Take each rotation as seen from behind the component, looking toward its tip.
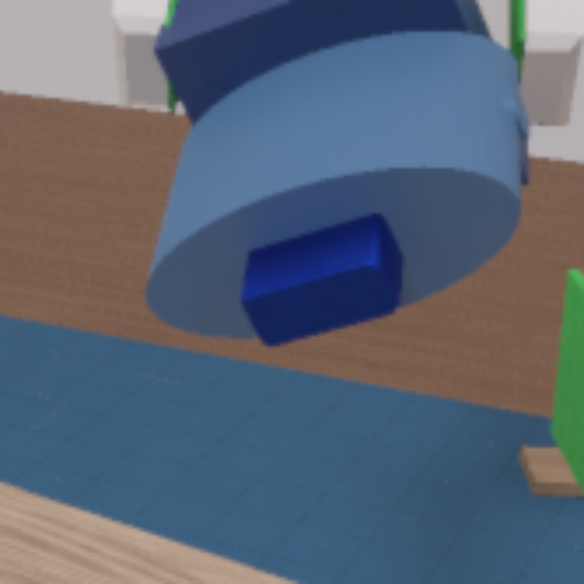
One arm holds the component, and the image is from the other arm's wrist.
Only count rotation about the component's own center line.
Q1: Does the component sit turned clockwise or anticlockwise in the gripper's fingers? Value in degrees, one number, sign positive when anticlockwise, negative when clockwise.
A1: -24.0
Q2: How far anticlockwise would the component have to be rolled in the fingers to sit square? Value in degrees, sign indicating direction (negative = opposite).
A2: 24.0
